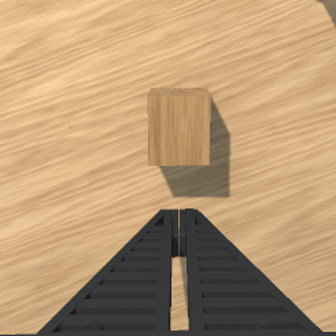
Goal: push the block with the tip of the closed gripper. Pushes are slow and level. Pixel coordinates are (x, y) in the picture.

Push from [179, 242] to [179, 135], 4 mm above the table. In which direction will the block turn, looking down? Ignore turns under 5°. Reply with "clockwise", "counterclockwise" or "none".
none
